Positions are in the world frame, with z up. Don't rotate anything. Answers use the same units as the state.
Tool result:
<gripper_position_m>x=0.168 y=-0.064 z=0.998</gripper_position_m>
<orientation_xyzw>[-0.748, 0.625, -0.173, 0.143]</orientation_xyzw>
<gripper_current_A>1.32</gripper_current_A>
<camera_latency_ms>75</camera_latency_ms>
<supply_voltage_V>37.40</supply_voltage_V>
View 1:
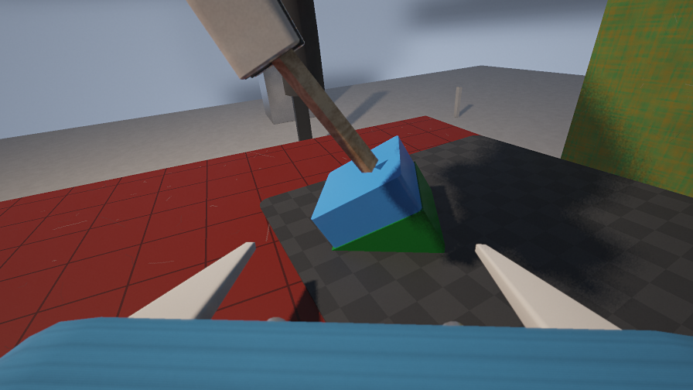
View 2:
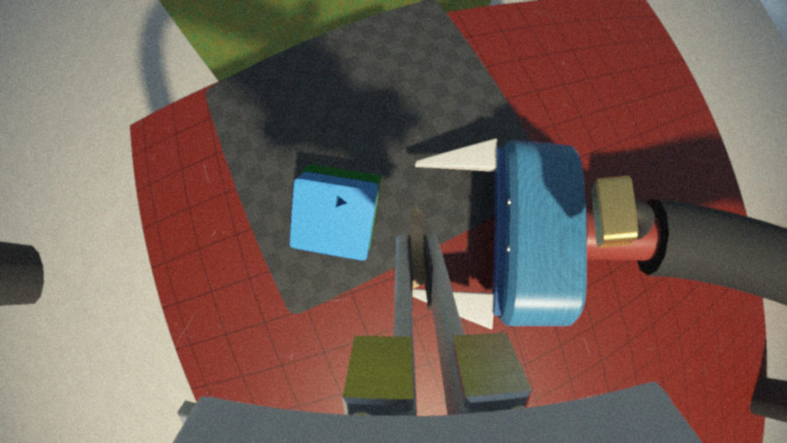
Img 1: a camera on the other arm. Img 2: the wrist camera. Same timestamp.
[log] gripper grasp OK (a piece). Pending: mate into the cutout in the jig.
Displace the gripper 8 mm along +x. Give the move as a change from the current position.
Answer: x=0.008 y=0.000 z=0.000
